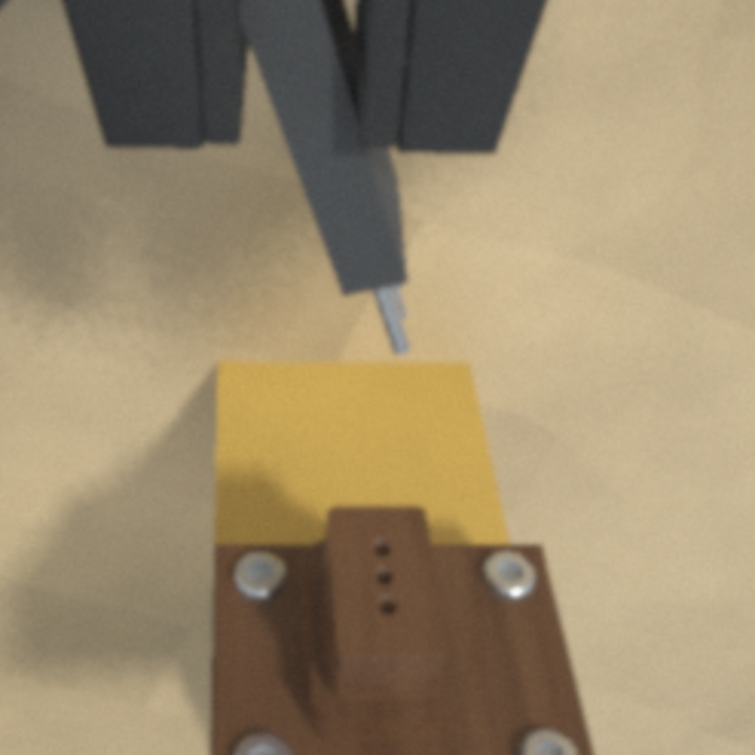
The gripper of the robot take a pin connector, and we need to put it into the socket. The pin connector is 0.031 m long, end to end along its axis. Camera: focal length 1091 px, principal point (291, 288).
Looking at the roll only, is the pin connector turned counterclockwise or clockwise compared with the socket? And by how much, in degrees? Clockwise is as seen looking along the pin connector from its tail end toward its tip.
3° clockwise

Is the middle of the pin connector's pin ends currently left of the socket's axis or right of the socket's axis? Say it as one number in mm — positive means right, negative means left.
-2

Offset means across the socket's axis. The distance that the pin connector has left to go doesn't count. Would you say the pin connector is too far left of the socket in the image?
Yes

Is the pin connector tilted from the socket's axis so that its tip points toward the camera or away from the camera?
away

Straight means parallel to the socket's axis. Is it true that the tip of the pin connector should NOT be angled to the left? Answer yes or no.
no

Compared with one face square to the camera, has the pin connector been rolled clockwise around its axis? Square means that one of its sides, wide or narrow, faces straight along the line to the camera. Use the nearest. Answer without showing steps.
yes

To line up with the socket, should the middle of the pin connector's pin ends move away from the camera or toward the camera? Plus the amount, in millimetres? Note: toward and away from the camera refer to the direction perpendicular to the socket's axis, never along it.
6 mm away

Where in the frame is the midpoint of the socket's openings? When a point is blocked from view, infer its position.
(384, 576)

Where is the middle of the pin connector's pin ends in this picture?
(398, 315)

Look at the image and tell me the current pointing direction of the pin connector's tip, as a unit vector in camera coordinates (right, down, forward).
[0.29, 0.72, 0.63]

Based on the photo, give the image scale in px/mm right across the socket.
9.7

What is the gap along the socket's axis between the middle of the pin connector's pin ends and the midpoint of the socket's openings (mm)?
42

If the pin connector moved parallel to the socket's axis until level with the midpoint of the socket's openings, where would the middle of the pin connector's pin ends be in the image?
(353, 619)

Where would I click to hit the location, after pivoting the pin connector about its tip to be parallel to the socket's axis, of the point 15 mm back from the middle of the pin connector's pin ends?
(423, 149)
